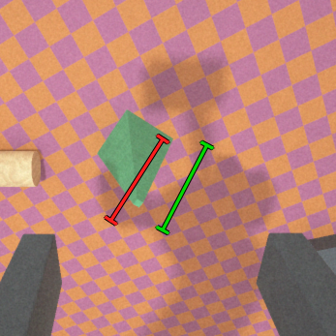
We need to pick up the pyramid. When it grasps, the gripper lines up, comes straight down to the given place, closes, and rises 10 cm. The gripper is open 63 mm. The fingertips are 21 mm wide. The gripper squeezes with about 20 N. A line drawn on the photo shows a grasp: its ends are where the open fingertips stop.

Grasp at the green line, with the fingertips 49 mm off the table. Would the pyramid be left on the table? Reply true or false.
true
